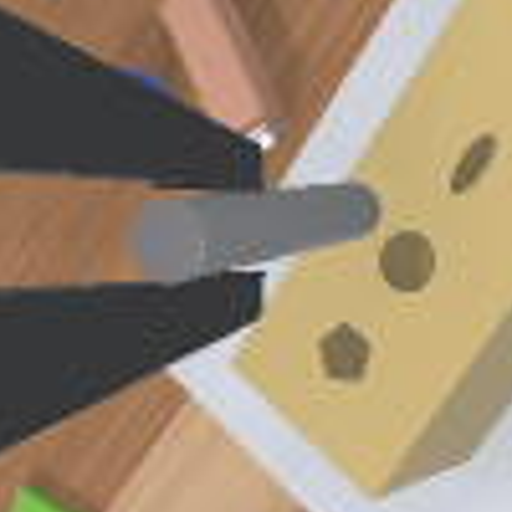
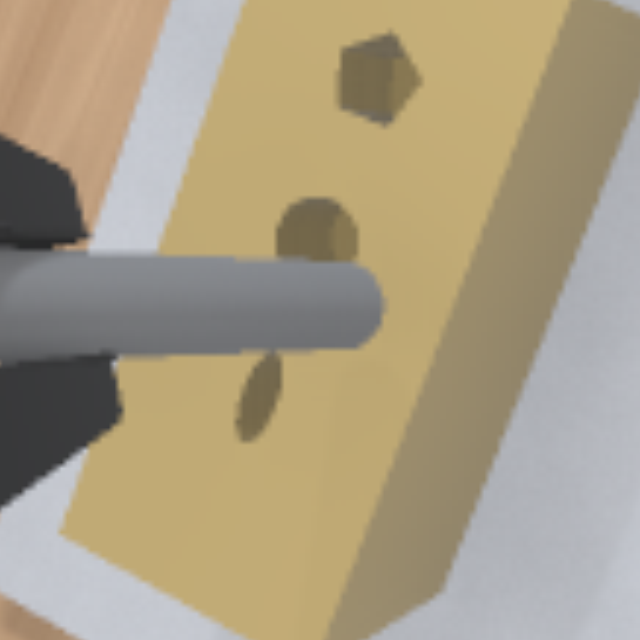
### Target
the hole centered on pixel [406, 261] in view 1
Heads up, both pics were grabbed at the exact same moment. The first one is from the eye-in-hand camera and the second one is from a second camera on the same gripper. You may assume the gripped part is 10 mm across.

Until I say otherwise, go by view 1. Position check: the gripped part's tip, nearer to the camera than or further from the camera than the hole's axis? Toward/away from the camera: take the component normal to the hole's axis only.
further
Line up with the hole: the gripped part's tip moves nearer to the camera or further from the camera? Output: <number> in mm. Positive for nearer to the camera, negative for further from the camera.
6.3
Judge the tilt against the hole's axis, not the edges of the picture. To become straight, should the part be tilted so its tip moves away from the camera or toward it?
It should be tilted so its tip moves toward the camera.
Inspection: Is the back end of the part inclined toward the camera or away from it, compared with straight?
The back end is inclined 9° toward the camera.
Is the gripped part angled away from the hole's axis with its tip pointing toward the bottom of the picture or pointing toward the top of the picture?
up
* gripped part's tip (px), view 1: [353, 210]
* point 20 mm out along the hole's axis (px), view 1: [354, 262]
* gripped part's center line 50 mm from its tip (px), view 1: [230, 230]
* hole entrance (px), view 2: [316, 241]
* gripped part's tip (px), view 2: [346, 305]
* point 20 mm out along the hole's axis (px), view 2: [241, 245]
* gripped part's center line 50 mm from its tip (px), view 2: [38, 305]
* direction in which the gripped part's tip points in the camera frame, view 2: [0.57, 0.02, 0.82]
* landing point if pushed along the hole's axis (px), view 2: [377, 301]
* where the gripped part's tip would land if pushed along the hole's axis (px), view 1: [377, 212]
